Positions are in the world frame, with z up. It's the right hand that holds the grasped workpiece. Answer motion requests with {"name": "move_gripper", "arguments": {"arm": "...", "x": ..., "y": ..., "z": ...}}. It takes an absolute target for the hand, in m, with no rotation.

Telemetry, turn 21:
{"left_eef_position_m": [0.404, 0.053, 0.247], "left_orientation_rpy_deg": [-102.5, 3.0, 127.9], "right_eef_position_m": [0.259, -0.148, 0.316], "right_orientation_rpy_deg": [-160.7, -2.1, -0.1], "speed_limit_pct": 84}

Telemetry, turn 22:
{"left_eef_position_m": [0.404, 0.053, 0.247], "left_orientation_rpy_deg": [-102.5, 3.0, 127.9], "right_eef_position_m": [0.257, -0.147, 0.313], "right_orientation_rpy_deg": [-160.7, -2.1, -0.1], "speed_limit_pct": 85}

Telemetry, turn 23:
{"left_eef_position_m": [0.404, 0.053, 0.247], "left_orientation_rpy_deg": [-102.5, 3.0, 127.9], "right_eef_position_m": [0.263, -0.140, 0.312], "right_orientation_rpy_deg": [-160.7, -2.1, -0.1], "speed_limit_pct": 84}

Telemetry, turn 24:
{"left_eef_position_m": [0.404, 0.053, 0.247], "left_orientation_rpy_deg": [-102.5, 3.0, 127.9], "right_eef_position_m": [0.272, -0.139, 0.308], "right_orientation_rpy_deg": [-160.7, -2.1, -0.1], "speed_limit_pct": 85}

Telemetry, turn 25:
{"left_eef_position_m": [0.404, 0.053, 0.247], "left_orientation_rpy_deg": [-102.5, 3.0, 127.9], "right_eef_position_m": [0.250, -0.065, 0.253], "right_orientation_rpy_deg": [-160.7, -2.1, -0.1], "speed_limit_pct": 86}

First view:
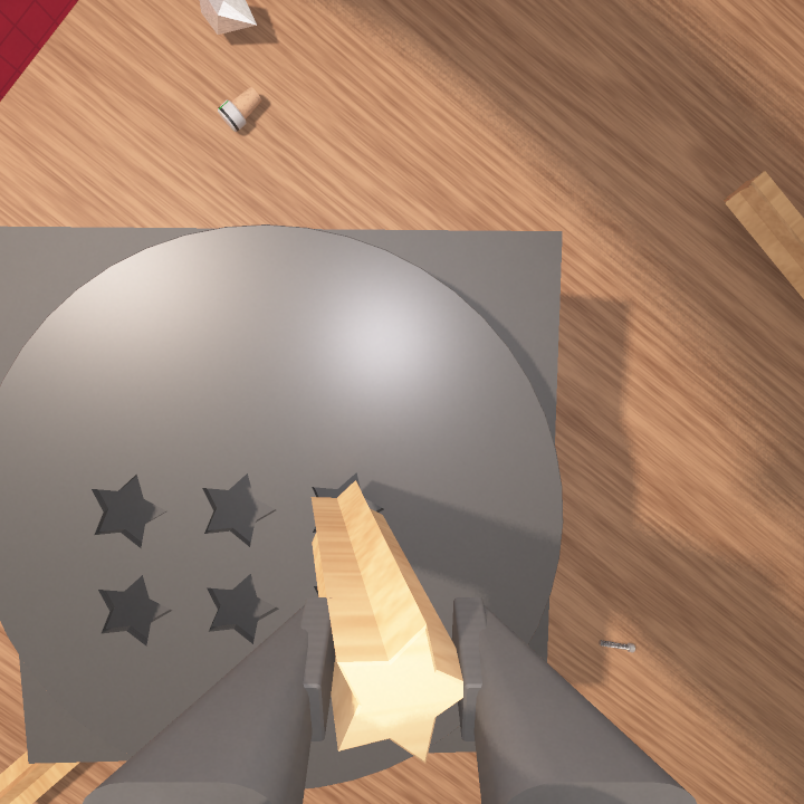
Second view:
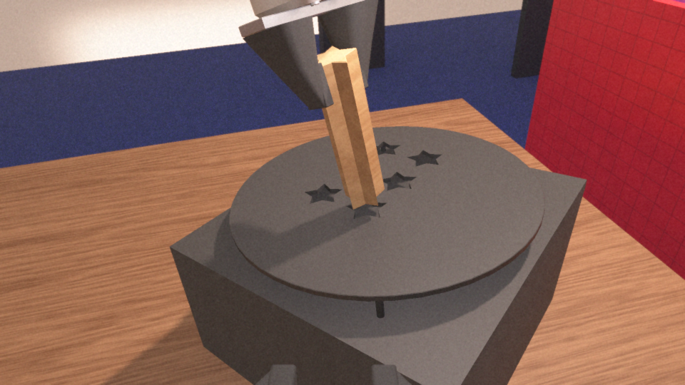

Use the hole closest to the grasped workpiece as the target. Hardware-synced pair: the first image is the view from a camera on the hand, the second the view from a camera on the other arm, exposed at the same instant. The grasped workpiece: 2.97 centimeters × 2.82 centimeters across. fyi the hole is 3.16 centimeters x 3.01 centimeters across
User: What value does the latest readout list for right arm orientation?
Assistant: [-160.7, -2.1, -0.1]
